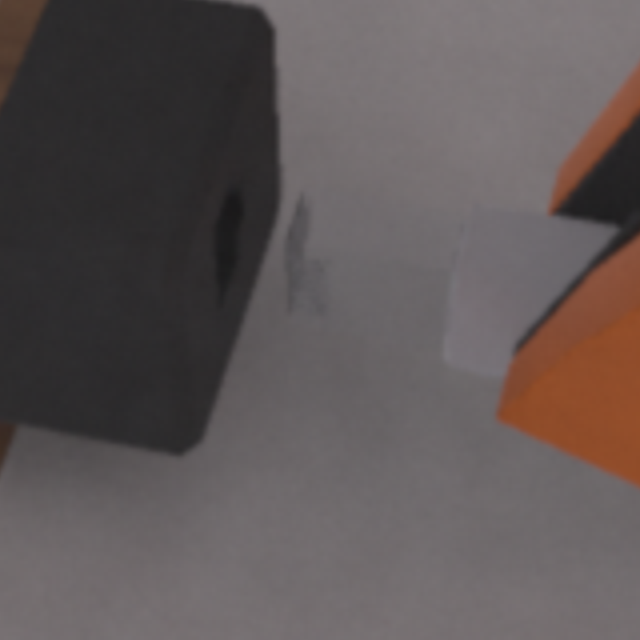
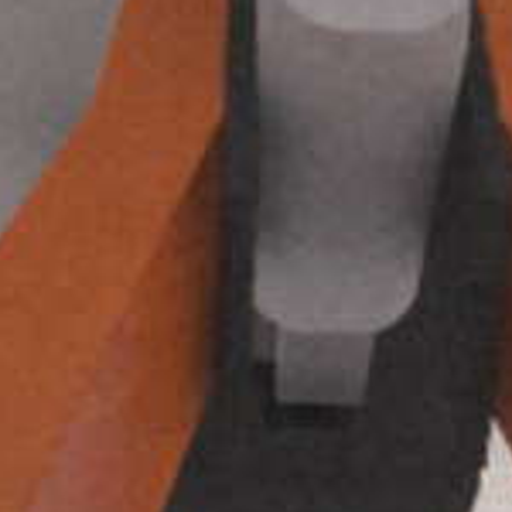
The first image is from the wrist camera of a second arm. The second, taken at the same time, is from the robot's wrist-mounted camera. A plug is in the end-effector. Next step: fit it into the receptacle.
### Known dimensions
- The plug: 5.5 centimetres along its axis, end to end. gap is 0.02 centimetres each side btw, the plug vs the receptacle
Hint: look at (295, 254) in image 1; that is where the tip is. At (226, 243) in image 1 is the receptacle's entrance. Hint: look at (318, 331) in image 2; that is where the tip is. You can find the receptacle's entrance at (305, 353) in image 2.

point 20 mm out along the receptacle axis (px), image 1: (442, 282)
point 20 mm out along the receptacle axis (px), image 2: (320, 242)
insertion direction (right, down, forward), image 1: [-0.97, -0.18, 0.18]
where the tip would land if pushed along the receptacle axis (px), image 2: (313, 365)

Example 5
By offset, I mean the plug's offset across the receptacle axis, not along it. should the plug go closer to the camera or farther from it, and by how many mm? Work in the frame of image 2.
farther from the camera, 0.9 mm

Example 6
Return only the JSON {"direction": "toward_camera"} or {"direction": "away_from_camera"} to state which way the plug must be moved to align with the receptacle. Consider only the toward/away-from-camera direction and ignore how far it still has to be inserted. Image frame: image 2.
{"direction": "away_from_camera"}
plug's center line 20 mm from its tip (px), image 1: (514, 294)
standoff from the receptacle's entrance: 6.7 mm
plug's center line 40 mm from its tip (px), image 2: (353, 70)
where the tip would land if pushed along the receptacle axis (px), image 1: (224, 241)

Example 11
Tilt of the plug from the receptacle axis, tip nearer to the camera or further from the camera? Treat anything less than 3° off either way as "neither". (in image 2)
neither
